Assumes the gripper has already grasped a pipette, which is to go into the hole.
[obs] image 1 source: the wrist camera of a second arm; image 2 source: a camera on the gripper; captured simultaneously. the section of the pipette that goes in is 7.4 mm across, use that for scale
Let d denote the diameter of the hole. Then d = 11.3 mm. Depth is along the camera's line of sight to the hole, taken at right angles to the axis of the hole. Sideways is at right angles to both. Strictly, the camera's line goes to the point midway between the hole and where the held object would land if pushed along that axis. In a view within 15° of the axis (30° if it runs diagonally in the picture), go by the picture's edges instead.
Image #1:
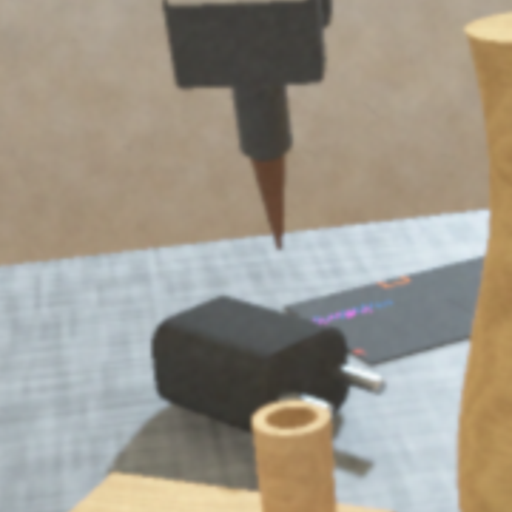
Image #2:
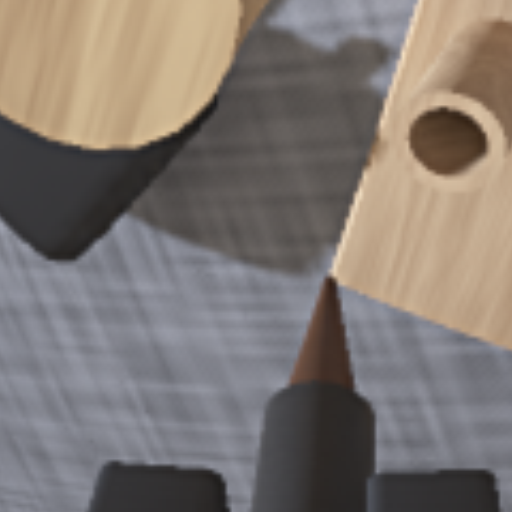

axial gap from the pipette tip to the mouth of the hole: 36.2 mm
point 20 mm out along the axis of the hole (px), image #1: [283, 329]
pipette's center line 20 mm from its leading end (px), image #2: [322, 390]
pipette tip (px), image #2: [330, 281]
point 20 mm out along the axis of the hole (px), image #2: [405, 215]
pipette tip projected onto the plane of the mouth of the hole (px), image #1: [293, 410]
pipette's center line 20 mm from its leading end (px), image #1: [269, 165]
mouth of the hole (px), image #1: [291, 417]
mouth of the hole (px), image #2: [448, 143]
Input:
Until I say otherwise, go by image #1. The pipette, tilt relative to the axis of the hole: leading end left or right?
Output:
right
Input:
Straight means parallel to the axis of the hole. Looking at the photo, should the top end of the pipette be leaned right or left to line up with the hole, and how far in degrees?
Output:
Right, 2.0°
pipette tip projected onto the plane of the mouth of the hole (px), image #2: [422, 140]
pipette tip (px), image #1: [279, 248]
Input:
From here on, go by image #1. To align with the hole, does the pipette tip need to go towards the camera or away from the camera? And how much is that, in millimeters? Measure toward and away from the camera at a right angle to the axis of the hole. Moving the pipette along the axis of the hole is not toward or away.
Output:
3.6 mm towards
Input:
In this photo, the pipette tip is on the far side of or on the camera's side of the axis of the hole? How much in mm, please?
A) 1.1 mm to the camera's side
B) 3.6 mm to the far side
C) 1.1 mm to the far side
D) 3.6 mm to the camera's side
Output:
B
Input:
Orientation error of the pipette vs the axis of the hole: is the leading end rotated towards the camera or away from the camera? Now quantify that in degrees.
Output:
17.7 deg away
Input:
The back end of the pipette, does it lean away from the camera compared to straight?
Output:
No
